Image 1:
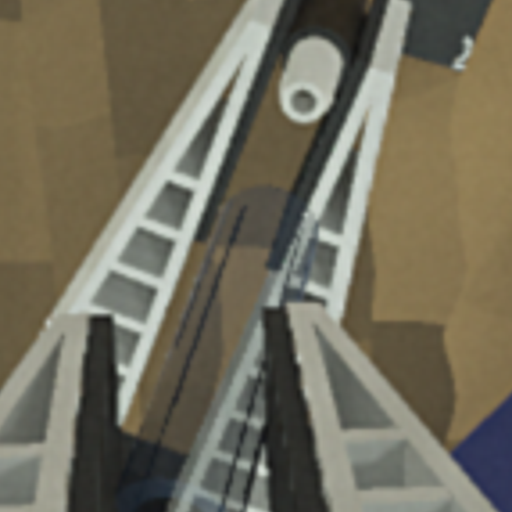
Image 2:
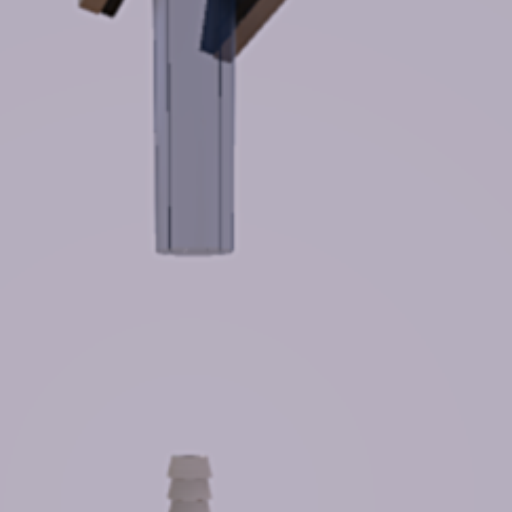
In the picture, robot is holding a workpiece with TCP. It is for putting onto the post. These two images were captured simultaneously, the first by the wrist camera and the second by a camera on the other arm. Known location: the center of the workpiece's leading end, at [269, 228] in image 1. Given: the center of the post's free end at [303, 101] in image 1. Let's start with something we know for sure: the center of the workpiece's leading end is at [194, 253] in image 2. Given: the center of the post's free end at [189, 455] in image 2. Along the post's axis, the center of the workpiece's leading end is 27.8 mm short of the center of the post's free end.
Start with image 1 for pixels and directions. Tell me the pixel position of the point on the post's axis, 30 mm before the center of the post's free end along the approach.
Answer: [267, 217]
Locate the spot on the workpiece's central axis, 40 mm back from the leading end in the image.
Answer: [190, 474]
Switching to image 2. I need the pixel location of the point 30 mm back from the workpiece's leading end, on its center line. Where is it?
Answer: [194, 15]
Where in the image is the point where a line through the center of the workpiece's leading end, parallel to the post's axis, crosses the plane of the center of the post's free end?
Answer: [194, 457]
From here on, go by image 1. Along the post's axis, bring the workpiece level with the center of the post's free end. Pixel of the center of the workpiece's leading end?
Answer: [301, 120]
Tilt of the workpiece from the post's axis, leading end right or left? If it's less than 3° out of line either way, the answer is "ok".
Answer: ok
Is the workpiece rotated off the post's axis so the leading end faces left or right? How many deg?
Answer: Right, 0.5°
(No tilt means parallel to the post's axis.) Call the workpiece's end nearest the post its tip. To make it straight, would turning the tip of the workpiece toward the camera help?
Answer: No
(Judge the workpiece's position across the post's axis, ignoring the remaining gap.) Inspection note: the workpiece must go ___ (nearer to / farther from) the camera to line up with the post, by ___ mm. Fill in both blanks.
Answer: Nearer to, 2.4 mm
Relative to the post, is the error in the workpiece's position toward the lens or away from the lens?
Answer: Away from the lens
